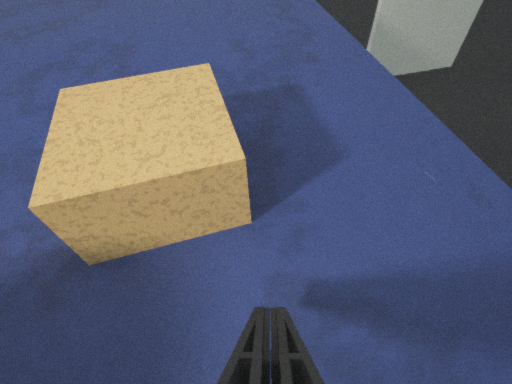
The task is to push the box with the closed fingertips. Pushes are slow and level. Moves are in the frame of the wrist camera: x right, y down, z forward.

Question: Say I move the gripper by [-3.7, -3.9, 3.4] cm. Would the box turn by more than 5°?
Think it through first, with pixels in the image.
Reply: The push goes from [270, 317] to [183, 197].
In the image, it goes mostly up.
The center of mass is at [154, 155]. Projected to the push's height, it's at [157, 162].
The push's line passes through the center of mass.
Pushing up, through the center of mass, slides it with almost no turn.
Answer: No

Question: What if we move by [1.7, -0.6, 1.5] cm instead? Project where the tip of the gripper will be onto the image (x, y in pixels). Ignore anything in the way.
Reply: [313, 286]
